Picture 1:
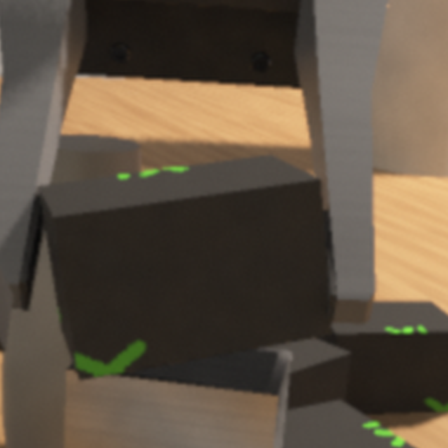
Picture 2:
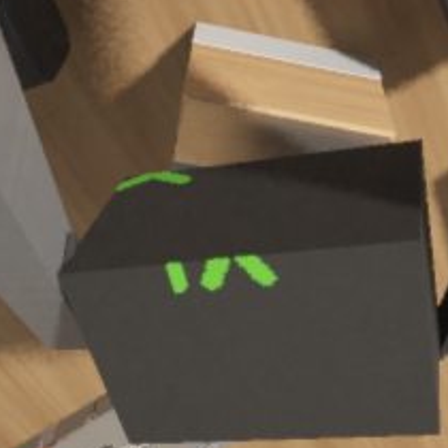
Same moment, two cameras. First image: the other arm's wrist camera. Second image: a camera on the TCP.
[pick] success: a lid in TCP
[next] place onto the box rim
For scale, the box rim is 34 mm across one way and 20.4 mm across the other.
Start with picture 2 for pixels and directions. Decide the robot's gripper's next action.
Swing the lid's back end 9° right, pivoting on its leading end. Turn it 23° clockwise, as seen from its back end. Shift the lid 1.0 mm left and 2.2 mm away from the camera. Then slide it straight on.
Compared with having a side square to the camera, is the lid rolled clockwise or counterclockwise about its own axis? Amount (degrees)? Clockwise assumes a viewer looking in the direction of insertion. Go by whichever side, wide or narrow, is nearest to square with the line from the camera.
Counterclockwise, 25°
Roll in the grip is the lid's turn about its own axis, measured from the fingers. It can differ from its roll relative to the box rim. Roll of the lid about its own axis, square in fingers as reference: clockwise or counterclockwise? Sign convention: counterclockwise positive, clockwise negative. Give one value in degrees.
13
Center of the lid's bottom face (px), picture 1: (190, 332)
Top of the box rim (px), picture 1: (184, 360)
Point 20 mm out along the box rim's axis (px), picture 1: (190, 244)
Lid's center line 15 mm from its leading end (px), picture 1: (180, 246)
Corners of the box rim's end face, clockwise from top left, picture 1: (101, 328), (291, 351), (278, 396), (66, 369)
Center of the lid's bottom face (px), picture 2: (285, 245)
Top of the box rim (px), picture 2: (278, 243)
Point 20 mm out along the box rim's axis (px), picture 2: (280, 327)
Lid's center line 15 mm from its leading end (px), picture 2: (268, 306)
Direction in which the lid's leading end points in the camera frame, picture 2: [0.17, -0.60, 0.78]
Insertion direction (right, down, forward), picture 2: [0.00, -0.63, 0.77]
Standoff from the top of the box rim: 4.1 mm
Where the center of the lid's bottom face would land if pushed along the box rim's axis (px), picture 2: (285, 230)
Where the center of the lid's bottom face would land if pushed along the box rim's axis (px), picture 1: (189, 355)
